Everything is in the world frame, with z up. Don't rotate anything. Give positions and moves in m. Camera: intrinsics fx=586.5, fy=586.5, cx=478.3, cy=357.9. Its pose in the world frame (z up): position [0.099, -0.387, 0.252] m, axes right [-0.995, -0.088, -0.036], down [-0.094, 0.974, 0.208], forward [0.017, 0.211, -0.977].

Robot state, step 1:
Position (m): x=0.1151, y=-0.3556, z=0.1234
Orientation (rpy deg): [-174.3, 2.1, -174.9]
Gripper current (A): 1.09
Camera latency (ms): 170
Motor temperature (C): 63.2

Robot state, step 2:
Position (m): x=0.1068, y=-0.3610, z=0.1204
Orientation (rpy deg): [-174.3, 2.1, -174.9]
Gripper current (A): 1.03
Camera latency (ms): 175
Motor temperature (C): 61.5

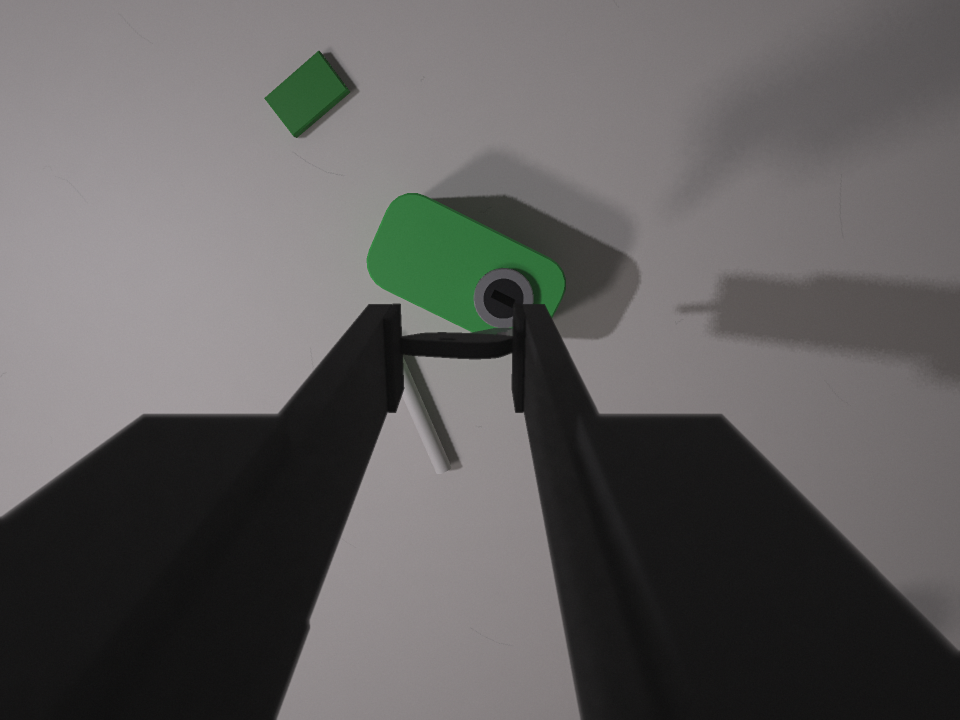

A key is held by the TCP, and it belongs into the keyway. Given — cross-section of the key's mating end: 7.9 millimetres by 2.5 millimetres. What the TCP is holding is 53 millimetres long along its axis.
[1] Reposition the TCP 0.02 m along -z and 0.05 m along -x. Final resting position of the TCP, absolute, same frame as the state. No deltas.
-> x=0.0568, y=-0.3610, z=0.1004
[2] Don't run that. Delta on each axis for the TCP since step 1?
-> x=-0.0083, y=-0.0054, z=-0.0030
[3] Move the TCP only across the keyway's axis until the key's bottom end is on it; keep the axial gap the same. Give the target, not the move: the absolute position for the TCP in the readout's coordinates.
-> x=0.1088, y=-0.3671, z=0.1204
